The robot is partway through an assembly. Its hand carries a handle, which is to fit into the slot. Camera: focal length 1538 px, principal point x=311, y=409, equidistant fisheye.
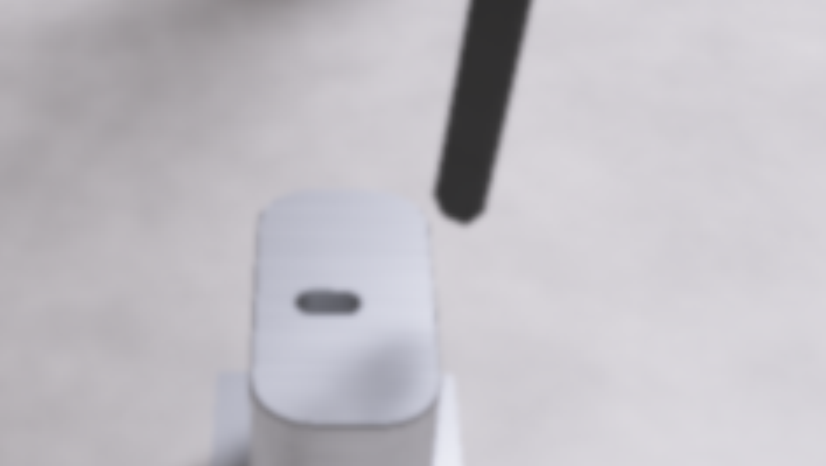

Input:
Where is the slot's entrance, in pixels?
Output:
x=328, y=302

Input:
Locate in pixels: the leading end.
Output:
x=456, y=216

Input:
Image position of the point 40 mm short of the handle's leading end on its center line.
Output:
x=490, y=49

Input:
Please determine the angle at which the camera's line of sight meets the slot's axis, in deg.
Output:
49°

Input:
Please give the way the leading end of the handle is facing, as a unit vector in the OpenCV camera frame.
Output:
[-0.07, 0.58, 0.81]

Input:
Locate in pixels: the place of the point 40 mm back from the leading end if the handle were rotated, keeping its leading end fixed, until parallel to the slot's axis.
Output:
x=473, y=27

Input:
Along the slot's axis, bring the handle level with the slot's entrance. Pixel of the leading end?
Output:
x=447, y=303

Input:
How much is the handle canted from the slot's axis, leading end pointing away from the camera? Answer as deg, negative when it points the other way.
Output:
8

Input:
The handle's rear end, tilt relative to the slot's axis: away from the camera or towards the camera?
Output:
towards

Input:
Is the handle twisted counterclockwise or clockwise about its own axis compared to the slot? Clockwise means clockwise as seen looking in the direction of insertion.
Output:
clockwise

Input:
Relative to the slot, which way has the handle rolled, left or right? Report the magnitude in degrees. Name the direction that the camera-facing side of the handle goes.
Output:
left, 28°

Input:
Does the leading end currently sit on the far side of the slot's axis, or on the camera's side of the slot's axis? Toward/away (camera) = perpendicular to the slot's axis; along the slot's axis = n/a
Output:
far side

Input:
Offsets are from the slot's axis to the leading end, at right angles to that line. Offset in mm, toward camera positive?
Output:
-2.0 mm

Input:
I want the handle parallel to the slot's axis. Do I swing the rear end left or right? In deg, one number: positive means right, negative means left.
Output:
-4

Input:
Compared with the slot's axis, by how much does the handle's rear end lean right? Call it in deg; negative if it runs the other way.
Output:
4
